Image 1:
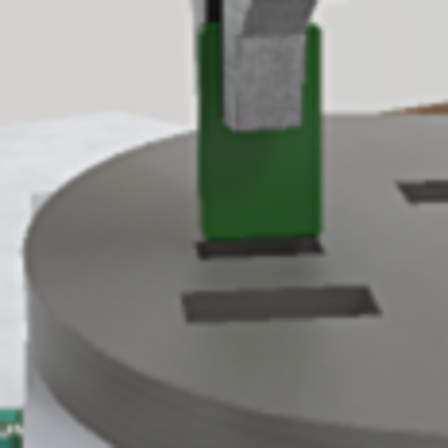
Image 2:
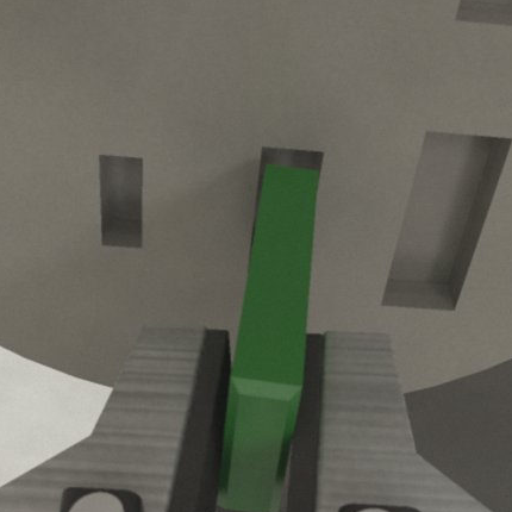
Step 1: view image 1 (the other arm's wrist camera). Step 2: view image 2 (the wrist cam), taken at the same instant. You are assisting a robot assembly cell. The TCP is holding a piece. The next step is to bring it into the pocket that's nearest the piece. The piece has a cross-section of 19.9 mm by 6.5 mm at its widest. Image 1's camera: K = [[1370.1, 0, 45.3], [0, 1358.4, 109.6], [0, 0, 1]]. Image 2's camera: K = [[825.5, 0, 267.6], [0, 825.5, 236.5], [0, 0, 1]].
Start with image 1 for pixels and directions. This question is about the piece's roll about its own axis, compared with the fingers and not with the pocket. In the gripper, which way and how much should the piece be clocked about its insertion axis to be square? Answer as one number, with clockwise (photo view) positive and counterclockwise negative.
-8°
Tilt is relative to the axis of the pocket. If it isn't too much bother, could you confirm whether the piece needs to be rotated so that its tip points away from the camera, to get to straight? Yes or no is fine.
Yes
